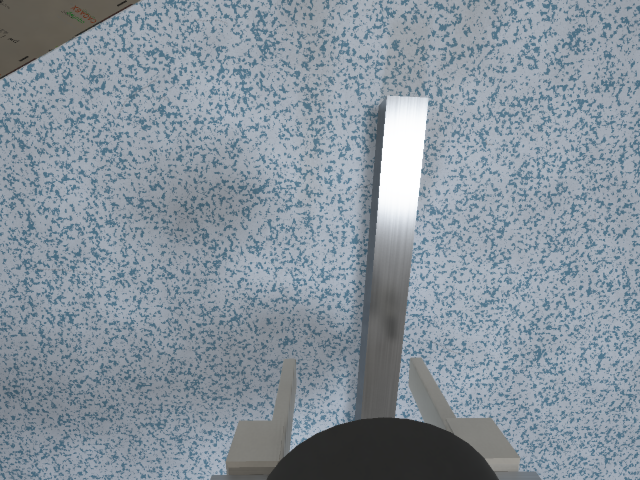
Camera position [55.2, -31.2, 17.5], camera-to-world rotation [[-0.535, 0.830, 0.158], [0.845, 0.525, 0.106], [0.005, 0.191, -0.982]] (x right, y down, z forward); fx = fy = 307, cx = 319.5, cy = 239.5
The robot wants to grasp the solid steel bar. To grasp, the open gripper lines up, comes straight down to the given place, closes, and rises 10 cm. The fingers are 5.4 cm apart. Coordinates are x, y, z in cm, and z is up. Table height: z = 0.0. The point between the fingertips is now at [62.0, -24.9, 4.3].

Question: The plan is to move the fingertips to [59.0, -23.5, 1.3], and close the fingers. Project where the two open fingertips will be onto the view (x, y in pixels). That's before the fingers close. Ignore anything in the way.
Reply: [350, 312] and [445, 311]

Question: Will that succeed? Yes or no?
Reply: Yes
